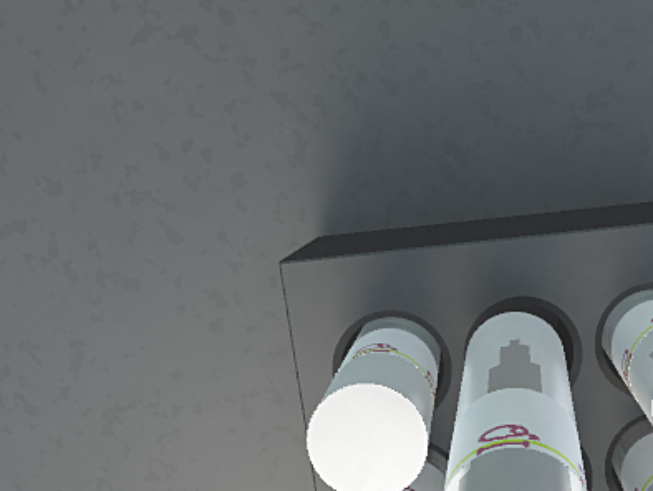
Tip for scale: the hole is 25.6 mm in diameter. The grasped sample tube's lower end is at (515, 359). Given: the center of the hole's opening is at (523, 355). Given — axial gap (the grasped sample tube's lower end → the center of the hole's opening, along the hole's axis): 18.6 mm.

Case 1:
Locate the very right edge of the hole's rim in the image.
(574, 355)
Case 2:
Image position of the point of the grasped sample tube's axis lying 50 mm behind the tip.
(515, 431)
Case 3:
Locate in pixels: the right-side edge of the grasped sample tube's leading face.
(559, 359)
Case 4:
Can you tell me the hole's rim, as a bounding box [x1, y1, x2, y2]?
[471, 304, 574, 405]
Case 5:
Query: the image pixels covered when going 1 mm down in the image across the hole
4.0
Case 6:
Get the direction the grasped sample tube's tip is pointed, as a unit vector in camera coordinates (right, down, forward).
[0.00, -0.34, 0.94]
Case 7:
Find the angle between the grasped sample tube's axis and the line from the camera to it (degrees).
15.5°
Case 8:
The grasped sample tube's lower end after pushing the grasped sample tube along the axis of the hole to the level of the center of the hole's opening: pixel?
(512, 344)
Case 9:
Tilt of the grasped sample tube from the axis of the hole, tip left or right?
Right
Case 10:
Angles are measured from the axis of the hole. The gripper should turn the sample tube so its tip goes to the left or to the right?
So the tip goes to the left.
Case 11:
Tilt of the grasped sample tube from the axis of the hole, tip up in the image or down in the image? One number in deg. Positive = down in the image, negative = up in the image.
-4.0
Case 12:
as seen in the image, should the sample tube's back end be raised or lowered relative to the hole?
it should be raised.
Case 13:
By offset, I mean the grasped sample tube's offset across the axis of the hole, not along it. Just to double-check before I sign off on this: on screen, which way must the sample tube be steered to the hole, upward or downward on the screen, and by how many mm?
Downward, 3 mm
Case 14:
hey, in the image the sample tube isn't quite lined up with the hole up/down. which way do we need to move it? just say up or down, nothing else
down
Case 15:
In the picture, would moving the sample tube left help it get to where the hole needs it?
No
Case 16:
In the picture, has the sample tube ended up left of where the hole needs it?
Yes
